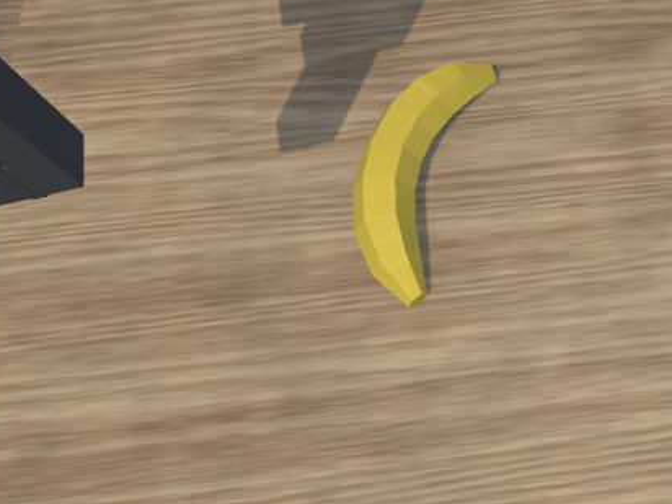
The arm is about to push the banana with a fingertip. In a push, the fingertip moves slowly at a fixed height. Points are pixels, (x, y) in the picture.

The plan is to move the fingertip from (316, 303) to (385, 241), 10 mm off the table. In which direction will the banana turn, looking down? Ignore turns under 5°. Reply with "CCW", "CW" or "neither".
CCW
